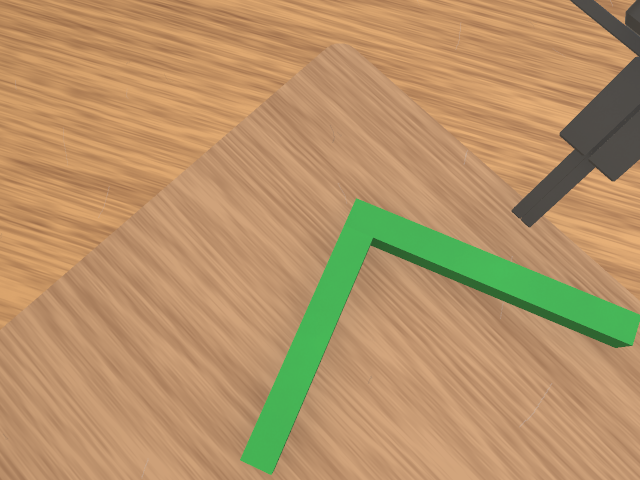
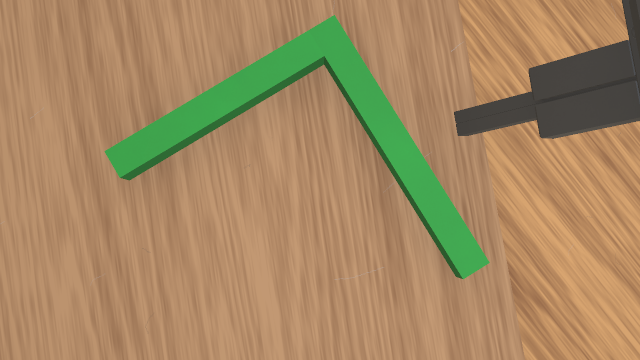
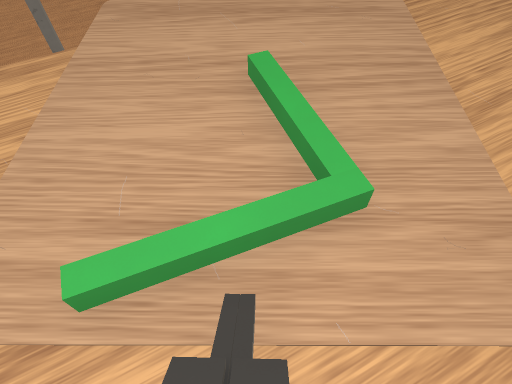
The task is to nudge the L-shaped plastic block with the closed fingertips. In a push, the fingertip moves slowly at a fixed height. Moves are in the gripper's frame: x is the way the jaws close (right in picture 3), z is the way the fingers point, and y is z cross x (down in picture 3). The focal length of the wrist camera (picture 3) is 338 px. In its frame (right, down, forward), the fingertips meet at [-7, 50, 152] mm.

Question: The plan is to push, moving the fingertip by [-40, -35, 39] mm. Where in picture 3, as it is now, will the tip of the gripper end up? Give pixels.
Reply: [172, 206]

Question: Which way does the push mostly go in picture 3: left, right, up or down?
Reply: up

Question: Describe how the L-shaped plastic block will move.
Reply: It slides, and turns clockwise by about 20° (seen from above).

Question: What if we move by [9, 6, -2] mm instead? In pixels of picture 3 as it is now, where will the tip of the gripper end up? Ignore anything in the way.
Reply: [260, 317]

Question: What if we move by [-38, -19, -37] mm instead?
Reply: [117, 306]

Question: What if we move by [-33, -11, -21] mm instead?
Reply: [150, 304]

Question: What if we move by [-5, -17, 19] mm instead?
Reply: [232, 251]

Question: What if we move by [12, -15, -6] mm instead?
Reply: [266, 278]
